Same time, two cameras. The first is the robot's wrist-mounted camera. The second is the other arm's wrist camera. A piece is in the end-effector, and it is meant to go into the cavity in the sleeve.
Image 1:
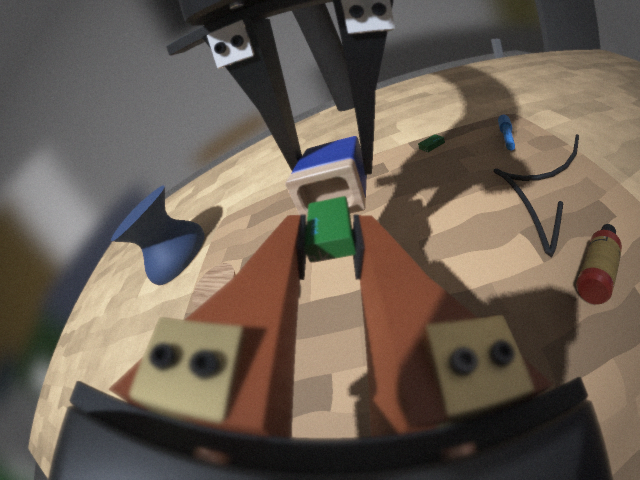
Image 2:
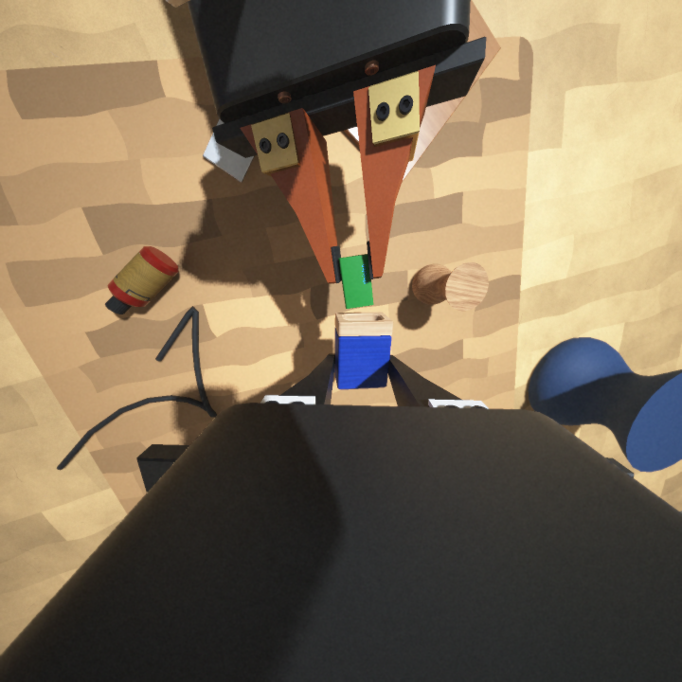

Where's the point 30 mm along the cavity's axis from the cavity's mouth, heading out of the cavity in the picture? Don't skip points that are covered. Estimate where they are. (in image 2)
(365, 261)
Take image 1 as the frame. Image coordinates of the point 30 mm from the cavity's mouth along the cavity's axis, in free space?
(310, 243)
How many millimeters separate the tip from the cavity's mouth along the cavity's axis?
6 mm
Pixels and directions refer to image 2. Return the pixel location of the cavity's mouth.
(362, 316)
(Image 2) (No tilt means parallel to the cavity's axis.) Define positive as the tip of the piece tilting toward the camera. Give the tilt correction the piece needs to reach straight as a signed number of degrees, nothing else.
1.6
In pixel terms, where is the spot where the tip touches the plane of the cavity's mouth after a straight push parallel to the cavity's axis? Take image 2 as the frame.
(358, 315)
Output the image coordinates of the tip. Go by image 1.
(329, 207)
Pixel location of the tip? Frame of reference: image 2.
(359, 305)
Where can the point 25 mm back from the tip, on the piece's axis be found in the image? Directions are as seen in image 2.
(353, 259)
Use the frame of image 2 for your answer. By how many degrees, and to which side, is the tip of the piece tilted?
9.2° to the right
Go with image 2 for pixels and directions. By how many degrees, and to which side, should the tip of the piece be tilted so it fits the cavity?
9.2° to the left
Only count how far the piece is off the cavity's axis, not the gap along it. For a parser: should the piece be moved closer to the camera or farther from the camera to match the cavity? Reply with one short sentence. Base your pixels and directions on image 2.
It should be moved closer to the camera.
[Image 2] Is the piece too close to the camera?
No.
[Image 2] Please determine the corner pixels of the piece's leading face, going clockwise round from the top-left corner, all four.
(345, 306), (371, 302), (373, 305), (345, 309)
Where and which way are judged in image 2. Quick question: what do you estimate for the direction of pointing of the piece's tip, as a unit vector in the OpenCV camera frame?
[0.14, 0.92, 0.37]
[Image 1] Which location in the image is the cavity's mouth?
(325, 196)
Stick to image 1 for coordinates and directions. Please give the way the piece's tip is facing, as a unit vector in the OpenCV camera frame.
[0.00, -0.62, 0.79]
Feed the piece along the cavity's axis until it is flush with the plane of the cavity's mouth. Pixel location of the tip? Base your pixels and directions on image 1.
(331, 200)
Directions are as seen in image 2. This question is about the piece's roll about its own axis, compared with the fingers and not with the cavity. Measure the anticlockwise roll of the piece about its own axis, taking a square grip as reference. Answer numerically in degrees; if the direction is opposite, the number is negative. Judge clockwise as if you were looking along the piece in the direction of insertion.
13.7
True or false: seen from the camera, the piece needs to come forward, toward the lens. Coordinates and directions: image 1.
True
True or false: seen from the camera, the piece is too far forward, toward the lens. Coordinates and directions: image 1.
False
